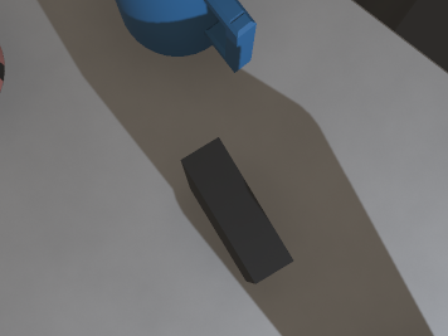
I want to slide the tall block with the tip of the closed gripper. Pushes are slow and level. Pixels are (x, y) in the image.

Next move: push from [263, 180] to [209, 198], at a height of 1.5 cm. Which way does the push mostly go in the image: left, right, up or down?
left

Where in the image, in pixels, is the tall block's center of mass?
[234, 219]

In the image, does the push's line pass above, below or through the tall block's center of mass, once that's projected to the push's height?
Above it

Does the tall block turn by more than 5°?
Yes.
